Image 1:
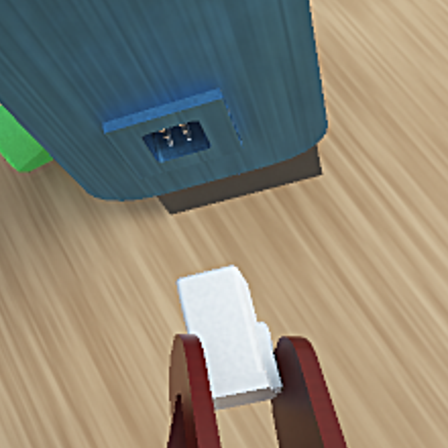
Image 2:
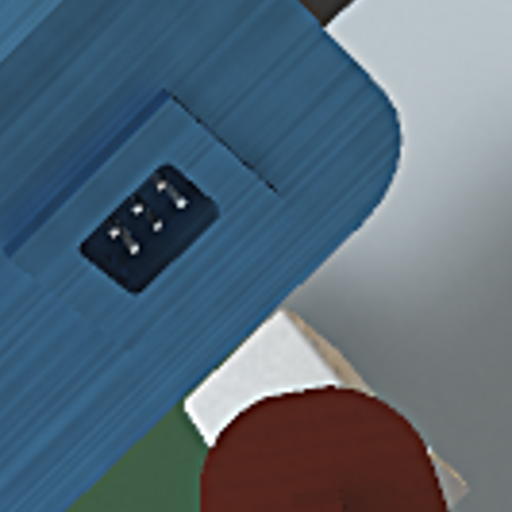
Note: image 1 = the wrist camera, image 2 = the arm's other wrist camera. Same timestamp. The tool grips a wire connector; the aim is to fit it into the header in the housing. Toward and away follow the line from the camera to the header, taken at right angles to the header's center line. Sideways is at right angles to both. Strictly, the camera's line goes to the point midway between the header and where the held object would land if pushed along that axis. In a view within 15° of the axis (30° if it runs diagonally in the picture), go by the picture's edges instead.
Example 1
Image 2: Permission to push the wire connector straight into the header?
Yes. It's lined up and straight, so push it straight in.

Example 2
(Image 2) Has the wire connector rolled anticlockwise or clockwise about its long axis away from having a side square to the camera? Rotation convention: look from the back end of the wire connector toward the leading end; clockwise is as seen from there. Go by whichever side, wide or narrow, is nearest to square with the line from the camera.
Anticlockwise

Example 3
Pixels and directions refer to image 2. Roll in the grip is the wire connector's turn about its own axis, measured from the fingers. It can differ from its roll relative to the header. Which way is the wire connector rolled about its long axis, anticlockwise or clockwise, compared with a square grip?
Anticlockwise
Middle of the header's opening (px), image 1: (177, 142)
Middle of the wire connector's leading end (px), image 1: (211, 280)
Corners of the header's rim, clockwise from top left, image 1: (140, 136), (198, 119), (212, 148), (158, 163)
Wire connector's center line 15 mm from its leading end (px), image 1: (238, 390)
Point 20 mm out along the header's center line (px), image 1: (207, 266)
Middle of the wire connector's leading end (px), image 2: (262, 378)
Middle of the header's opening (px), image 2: (150, 230)
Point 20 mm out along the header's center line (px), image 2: (250, 364)
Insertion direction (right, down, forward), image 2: [-0.28, -0.41, 0.87]
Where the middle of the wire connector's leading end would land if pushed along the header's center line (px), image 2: (150, 229)
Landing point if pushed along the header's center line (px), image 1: (177, 142)
